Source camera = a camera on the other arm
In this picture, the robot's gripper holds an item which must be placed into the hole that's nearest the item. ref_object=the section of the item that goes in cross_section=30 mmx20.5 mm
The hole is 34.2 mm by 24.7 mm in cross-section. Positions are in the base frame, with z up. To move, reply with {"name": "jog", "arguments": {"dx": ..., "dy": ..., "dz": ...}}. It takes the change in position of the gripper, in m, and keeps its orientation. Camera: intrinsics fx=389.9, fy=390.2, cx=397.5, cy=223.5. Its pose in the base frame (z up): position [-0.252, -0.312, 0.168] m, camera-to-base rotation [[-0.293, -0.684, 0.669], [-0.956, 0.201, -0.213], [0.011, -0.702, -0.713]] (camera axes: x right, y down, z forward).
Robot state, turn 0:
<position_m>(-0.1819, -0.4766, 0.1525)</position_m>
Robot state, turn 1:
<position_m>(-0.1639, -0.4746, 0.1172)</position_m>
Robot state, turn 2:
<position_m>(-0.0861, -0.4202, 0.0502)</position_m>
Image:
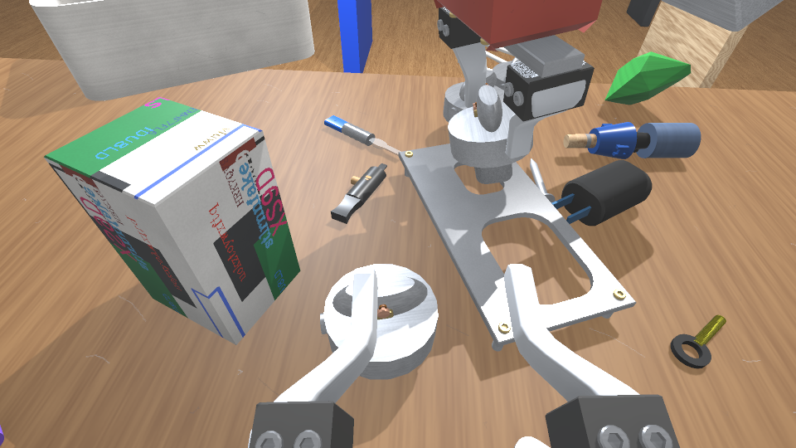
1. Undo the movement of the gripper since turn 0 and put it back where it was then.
{"name": "jog", "arguments": {"dx": -0.0958, "dy": -0.0564, "dz": 0.1023}}
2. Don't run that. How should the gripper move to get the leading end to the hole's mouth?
{"name": "jog", "arguments": {"dx": 0.0065, "dy": 0.0044, "dz": -0.0086}}
